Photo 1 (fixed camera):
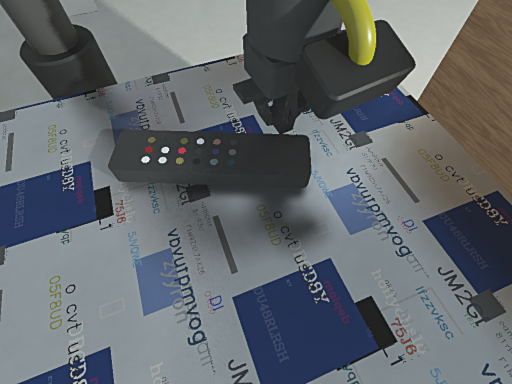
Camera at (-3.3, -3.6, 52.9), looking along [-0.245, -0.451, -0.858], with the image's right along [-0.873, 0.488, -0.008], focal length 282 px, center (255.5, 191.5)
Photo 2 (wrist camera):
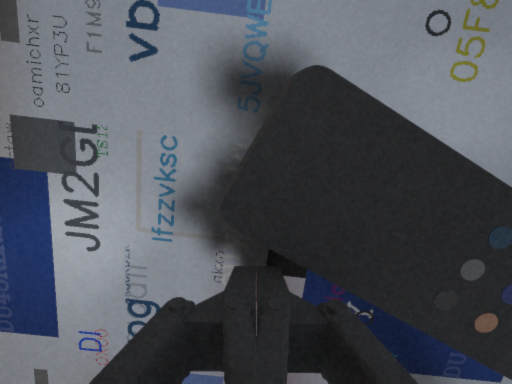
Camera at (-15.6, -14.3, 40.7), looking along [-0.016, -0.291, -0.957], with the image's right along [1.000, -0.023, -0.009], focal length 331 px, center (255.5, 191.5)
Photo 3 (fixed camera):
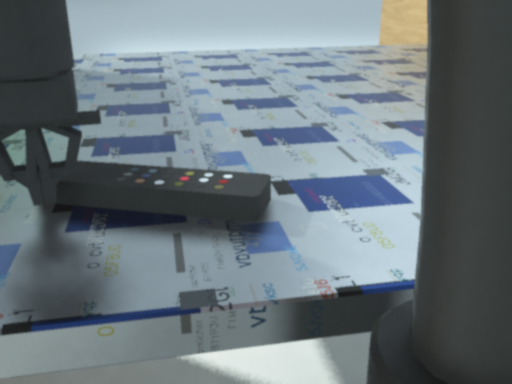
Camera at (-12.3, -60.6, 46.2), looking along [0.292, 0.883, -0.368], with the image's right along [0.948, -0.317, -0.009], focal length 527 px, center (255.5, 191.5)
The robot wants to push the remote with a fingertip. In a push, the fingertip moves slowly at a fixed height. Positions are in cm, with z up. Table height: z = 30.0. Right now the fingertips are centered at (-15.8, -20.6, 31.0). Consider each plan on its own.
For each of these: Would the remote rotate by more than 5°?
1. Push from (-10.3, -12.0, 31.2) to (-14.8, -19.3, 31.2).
Yes.
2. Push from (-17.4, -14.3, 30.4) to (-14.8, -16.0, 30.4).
No.
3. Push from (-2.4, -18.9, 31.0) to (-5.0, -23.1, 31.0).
Yes.
